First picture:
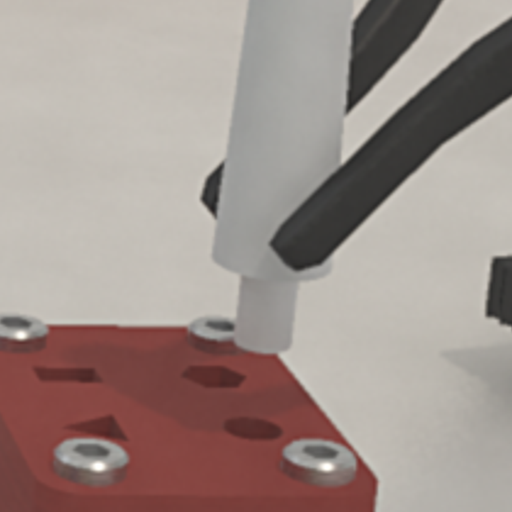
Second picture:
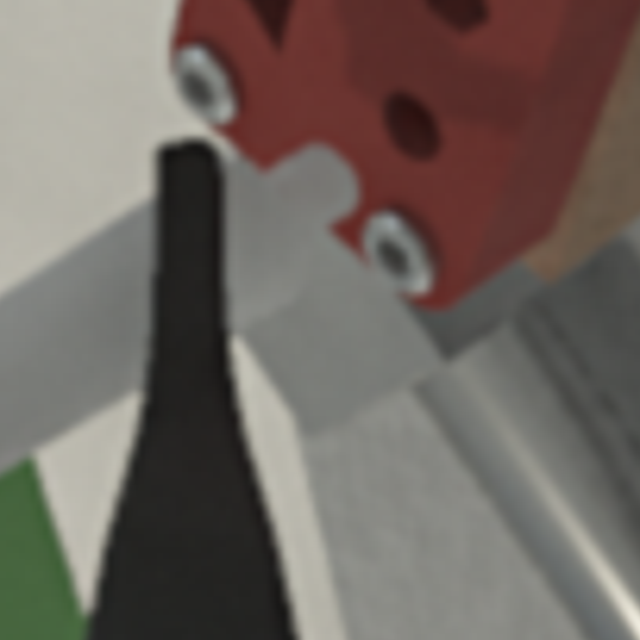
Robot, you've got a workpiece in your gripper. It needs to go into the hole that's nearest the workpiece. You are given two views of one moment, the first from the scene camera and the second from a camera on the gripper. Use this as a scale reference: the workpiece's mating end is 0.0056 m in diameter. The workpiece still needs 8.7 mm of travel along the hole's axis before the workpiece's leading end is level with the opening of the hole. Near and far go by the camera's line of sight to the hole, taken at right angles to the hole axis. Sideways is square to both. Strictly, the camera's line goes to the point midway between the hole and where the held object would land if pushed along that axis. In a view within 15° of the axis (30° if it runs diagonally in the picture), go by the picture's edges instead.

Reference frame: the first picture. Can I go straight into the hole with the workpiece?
Yes. It's lined up and straight, so push it straight in.
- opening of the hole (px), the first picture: (252,428)
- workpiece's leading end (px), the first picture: (262,343)
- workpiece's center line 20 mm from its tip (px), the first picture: (284,143)
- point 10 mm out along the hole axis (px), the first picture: (263,331)
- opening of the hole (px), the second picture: (411,127)
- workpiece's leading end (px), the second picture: (330,178)
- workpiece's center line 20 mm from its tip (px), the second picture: (125,307)
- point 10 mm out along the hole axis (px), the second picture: (318,186)
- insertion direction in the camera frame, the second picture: [0.72, -0.40, 0.56]
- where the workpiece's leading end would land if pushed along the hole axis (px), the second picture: (411,127)
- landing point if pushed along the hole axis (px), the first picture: (252,428)
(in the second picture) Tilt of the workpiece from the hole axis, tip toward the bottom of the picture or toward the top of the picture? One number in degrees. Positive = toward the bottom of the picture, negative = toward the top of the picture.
0
